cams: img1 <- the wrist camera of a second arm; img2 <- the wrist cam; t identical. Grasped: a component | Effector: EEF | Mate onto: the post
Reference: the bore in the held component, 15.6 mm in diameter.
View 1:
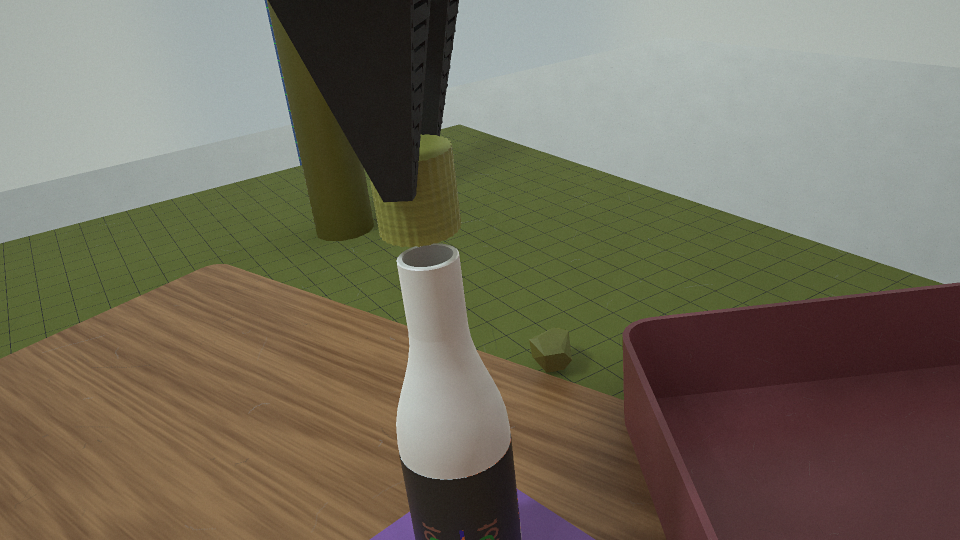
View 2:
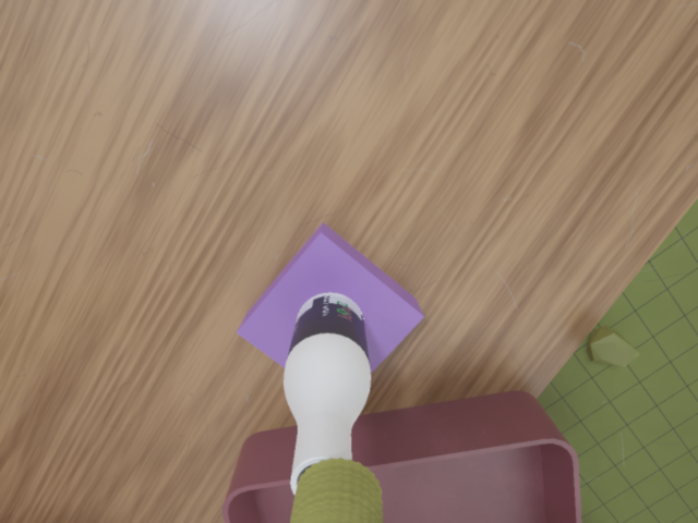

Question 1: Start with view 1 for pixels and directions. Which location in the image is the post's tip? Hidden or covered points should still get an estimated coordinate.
(427, 255)
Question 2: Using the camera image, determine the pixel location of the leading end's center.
(420, 228)
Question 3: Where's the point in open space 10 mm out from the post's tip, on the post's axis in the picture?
(422, 217)
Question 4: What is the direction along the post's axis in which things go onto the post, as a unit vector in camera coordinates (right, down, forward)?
[0.10, 0.90, 0.43]
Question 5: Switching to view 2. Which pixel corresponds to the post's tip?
(321, 484)
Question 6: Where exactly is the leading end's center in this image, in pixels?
(338, 494)
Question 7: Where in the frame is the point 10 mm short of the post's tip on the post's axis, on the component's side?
(319, 516)
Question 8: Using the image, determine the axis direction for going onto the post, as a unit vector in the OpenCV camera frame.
[-0.02, -0.26, 0.97]
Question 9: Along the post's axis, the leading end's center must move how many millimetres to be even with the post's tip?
5.4 mm
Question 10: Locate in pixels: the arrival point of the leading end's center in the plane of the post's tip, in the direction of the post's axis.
(338, 477)
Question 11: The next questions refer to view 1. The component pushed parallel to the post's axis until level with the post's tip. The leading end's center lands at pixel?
(423, 248)
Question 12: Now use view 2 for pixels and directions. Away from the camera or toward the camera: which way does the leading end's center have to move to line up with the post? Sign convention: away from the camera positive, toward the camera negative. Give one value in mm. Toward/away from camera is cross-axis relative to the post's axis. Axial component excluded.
+2.0
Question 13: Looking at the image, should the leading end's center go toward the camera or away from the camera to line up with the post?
Away
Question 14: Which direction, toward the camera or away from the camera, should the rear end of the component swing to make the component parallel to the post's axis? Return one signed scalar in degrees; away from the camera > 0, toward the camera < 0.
-1
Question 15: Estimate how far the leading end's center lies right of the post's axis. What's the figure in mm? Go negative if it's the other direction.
+4.1
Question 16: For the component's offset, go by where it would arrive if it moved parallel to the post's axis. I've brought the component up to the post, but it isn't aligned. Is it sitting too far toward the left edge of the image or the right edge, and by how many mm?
The right edge, 4.1 mm
